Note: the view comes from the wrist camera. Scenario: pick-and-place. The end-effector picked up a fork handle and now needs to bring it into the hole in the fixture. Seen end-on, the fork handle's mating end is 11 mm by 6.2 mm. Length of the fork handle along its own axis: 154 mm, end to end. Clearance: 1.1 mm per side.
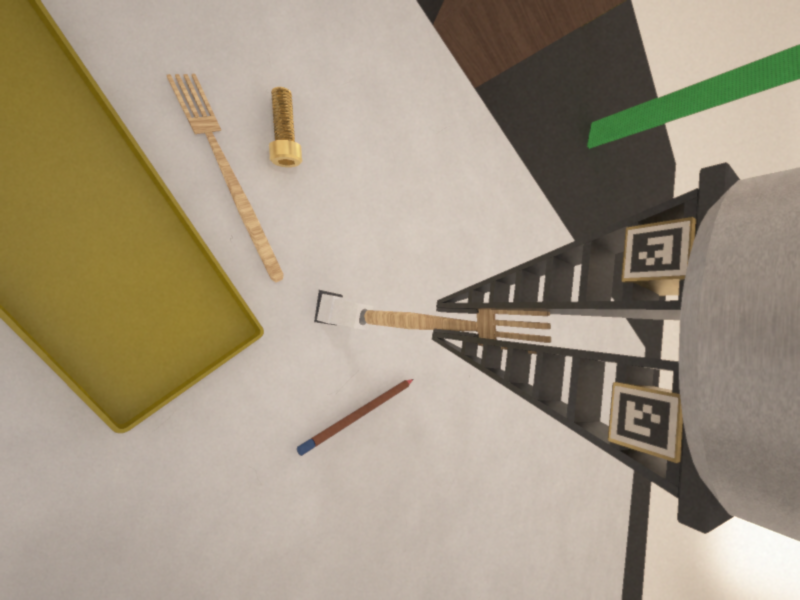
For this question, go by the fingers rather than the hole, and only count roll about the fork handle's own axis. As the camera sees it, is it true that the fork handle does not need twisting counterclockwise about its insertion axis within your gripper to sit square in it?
Yes
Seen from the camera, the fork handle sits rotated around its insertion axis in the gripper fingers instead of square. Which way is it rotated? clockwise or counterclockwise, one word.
counterclockwise
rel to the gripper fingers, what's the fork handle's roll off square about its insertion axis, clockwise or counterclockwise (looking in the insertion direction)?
counterclockwise
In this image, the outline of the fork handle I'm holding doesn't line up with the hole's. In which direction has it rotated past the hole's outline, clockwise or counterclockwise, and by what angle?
Counterclockwise, 15°.
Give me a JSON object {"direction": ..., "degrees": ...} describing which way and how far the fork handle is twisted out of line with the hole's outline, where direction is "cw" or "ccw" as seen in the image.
{"direction": "ccw", "degrees": 15}
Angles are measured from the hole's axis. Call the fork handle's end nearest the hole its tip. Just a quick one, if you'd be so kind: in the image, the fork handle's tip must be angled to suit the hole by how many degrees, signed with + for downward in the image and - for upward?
-4°
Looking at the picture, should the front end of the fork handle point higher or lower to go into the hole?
higher
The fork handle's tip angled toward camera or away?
away
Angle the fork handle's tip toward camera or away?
toward
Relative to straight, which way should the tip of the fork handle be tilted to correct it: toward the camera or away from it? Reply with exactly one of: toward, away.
toward
